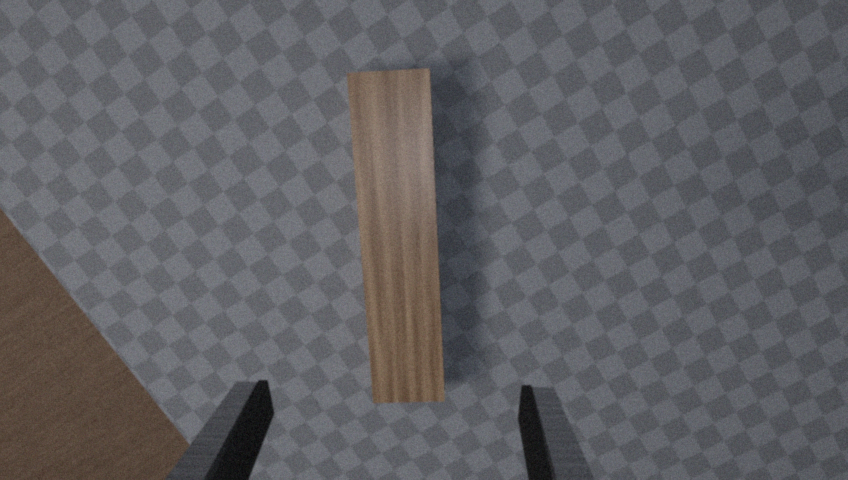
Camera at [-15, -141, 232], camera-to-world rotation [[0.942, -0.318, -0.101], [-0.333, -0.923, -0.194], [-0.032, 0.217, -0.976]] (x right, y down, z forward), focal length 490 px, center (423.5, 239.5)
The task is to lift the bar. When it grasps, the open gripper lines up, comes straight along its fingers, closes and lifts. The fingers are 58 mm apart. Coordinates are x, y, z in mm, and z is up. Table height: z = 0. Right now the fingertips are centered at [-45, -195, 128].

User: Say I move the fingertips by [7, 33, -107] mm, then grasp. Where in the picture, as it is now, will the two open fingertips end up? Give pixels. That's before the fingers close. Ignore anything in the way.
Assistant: [338, 197] and [472, 197]

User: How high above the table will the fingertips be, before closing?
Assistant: 22 mm

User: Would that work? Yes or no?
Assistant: No

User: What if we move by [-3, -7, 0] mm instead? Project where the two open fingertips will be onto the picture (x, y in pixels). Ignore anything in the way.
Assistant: [270, 424] and [513, 430]

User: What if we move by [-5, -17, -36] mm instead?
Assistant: [315, 386] and [500, 390]

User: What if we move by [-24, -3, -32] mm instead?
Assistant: [240, 372] and [430, 375]

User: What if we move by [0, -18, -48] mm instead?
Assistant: [340, 366] and [512, 369]
